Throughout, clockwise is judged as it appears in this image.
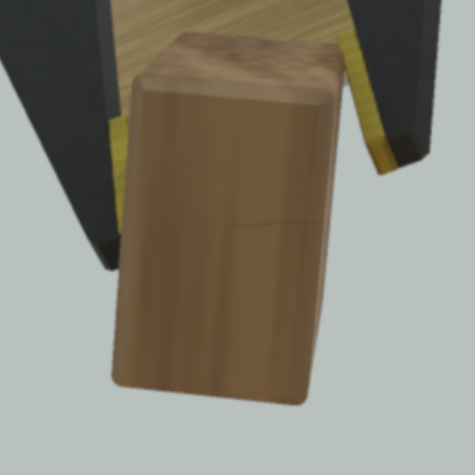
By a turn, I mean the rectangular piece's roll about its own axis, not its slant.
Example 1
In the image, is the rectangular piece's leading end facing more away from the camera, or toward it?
Toward

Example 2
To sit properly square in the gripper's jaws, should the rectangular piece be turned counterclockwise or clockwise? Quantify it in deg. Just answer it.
26 deg counterclockwise

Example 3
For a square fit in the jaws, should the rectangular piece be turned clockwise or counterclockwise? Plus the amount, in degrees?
26 deg counterclockwise
